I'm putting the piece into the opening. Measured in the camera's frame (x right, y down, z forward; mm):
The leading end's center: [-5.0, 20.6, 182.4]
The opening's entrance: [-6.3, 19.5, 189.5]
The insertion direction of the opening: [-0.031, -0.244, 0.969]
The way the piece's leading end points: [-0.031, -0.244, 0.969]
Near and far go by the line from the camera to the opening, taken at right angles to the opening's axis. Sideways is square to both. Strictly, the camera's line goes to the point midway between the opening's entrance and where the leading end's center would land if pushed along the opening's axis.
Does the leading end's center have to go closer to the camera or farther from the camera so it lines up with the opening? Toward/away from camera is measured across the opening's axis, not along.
farther
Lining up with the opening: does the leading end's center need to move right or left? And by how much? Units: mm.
1.0 mm left
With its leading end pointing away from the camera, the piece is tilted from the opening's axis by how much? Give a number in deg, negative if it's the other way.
0
